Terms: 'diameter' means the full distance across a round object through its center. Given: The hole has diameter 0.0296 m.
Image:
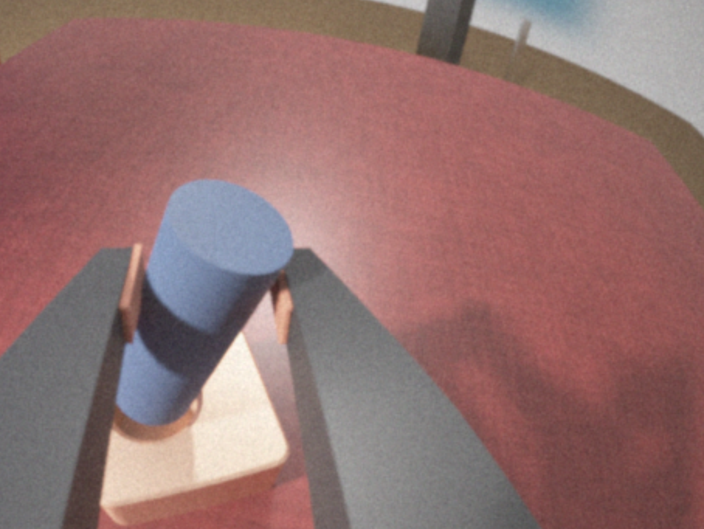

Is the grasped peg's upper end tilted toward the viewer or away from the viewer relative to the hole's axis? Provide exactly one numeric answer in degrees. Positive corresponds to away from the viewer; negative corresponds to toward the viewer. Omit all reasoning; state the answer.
-5
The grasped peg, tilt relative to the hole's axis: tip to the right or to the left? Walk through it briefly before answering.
Tip at (153, 387)
50 mm back along its center line: (201, 287)
If it were straight, that would be at (133, 278)
The difference has a component of 64.9 px to the right
At about 4.51 px/mm, that's 64.9 / 4.51 = 14.4 mm
Its upper end leans asin(14.4 / 50) = 17° that way, so its tip points to the left
So: left
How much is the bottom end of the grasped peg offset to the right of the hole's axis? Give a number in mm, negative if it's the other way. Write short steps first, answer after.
Tip at (153, 387), hole at (151, 396)
Gap along the axis ≈ 7.5 mm
Pushed straight in, it lands at (155, 398)
Its miss has a component of 3.4 px to the right
Scale that way ≈ 3.09 px/mm
Offset = 3.4 / 3.09 = 1.1 mm
So: +1.1
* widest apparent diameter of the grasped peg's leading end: 83 px
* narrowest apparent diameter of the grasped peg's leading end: 72 px
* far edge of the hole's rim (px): (144, 359)
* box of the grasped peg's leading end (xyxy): [112, 351, 192, 426]
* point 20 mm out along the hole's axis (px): (145, 364)
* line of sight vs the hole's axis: 28°
